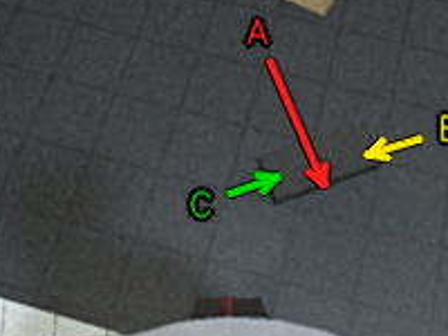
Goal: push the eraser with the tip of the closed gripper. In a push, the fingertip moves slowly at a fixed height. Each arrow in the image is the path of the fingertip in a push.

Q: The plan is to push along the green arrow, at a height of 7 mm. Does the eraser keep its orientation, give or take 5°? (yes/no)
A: yes
